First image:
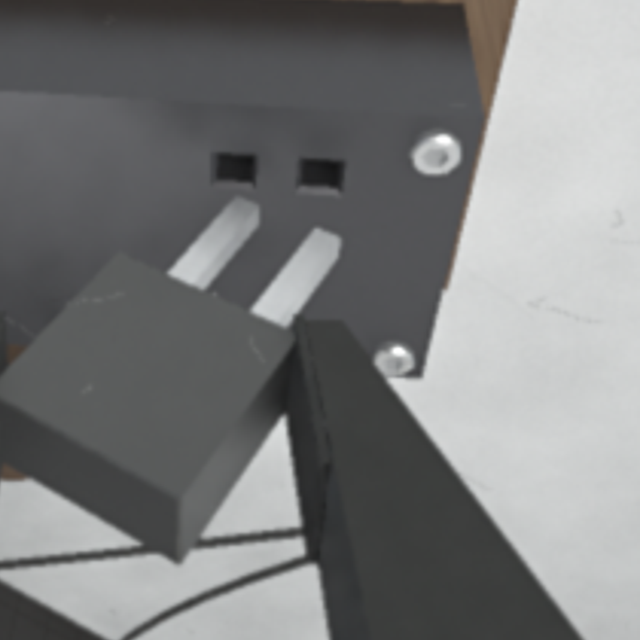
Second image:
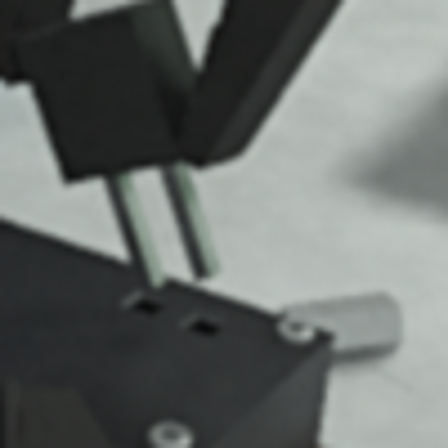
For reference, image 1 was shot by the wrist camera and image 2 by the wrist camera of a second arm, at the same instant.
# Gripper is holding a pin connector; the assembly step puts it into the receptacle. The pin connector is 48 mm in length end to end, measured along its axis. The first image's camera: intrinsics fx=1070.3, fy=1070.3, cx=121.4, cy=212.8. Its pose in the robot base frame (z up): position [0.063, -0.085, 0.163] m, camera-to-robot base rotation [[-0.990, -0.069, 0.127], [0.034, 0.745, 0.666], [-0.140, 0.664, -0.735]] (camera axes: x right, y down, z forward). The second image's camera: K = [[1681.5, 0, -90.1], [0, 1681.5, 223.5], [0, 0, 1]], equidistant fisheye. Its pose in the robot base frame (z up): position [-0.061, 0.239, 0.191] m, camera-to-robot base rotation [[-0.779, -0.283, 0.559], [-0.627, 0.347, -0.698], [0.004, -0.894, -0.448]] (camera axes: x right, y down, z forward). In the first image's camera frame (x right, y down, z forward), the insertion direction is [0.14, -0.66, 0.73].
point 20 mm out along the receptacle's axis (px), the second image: (183, 210)

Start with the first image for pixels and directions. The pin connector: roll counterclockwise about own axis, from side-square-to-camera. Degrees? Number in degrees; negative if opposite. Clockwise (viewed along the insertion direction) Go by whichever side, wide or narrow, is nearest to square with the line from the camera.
23
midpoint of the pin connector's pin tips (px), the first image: (286, 226)
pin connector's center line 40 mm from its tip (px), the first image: (121, 429)
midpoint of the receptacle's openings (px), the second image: (174, 313)
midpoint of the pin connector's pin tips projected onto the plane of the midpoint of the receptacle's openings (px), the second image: (176, 321)
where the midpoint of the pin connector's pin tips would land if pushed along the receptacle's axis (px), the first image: (287, 187)
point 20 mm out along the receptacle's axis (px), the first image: (271, 275)

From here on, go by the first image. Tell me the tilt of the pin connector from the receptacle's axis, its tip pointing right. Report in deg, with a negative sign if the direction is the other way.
26

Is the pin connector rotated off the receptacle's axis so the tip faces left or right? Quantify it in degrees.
right, 26 degrees
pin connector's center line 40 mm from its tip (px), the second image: (106, 60)
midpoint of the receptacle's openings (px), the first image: (276, 174)
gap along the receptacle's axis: 0.8 cm
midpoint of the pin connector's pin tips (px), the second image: (180, 280)
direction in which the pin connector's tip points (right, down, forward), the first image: [0.56, -0.57, 0.61]

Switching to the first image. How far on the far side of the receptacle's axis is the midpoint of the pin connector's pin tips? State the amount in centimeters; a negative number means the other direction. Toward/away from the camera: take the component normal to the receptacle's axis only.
0.2

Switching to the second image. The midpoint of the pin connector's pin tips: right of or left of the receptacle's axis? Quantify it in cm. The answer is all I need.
0.0 cm

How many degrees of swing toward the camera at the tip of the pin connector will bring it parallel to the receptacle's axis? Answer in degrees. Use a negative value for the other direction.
-13

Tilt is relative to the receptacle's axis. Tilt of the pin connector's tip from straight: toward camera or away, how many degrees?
Toward, 13°
